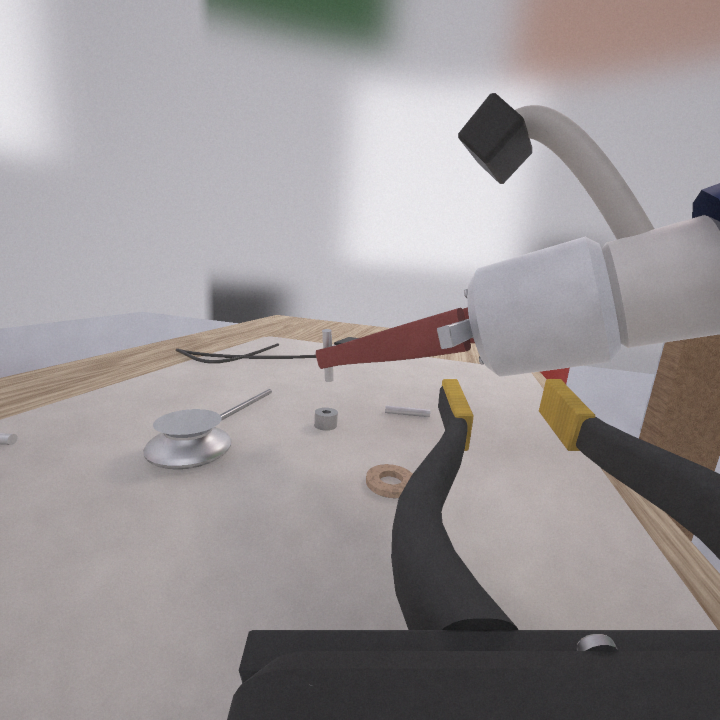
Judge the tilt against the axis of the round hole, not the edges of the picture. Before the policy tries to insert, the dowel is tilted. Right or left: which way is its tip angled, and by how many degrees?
Right, 5 degrees
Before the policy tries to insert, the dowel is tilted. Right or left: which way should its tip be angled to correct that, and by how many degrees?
Left, 5 degrees
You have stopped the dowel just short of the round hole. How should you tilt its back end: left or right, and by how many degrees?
Right, 5°
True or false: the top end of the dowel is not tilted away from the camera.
True
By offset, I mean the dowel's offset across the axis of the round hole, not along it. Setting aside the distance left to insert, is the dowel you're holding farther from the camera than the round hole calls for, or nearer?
Nearer
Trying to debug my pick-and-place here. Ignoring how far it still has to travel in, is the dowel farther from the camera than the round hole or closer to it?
Closer
